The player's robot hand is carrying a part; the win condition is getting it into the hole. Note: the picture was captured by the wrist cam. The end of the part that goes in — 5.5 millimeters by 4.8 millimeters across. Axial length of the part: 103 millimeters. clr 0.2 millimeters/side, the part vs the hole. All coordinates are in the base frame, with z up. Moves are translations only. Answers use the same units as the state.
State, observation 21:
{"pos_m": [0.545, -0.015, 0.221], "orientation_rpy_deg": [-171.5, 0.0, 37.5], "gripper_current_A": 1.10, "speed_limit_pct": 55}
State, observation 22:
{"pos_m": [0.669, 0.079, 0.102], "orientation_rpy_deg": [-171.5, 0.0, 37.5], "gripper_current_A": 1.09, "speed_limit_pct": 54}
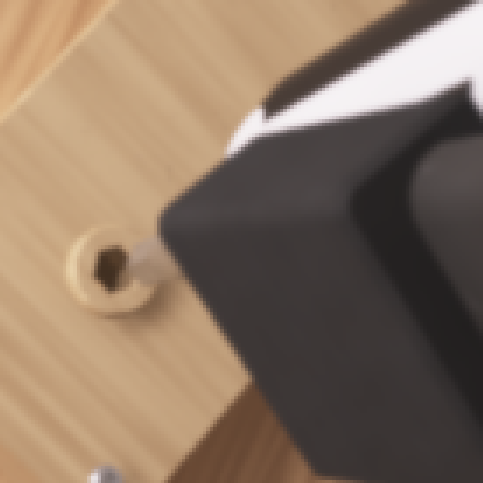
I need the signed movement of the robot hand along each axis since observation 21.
[0.124, 0.094, -0.119]
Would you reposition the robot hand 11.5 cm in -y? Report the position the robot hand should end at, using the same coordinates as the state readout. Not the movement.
[0.669, -0.036, 0.102]
